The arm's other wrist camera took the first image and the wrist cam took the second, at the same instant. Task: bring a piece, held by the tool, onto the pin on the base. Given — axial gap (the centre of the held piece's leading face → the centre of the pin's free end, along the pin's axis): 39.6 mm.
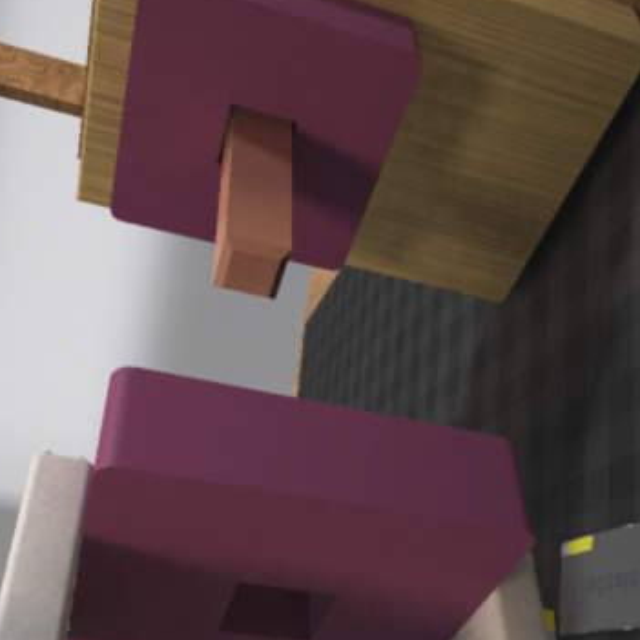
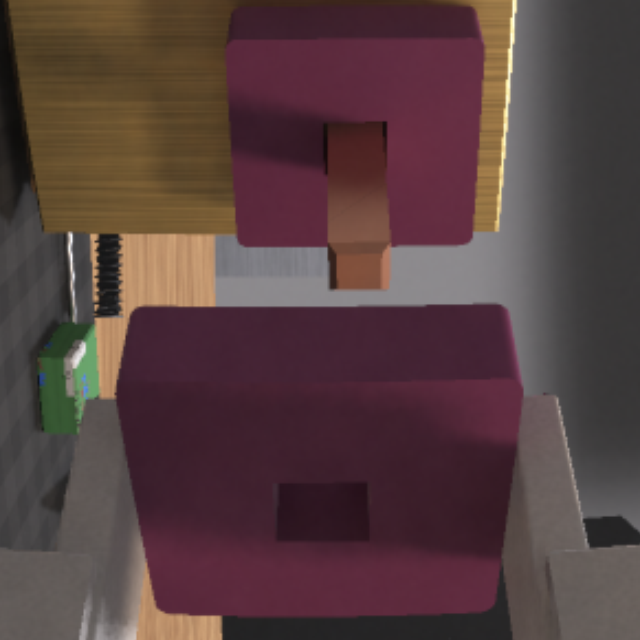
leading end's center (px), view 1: (277, 521)
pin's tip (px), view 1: (250, 274)
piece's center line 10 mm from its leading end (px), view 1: (276, 591)
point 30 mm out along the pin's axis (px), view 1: (244, 429)
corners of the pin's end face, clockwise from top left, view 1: (232, 249), (280, 260), (268, 297), (222, 286)
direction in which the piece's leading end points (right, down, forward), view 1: [-0.04, -0.78, 0.62]
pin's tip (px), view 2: (359, 271)
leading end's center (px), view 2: (322, 436)
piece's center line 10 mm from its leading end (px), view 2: (322, 495)
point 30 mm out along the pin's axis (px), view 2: (364, 410)
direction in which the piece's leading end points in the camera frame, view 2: [-0.03, -0.46, 0.89]
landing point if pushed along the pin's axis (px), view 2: (322, 246)
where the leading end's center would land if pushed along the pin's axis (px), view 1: (279, 308)

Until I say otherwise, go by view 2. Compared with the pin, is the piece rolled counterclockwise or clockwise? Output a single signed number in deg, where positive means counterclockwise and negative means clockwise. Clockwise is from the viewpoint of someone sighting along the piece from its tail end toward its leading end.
0

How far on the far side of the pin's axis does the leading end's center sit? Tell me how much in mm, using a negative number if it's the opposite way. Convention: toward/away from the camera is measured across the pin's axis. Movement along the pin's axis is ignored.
-5.1

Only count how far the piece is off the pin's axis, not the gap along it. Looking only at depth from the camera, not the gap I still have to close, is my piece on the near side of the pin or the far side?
It's on the near side.

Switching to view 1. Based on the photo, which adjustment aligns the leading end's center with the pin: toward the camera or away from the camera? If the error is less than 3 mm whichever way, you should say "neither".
toward

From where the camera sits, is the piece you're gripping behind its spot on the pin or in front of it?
Behind
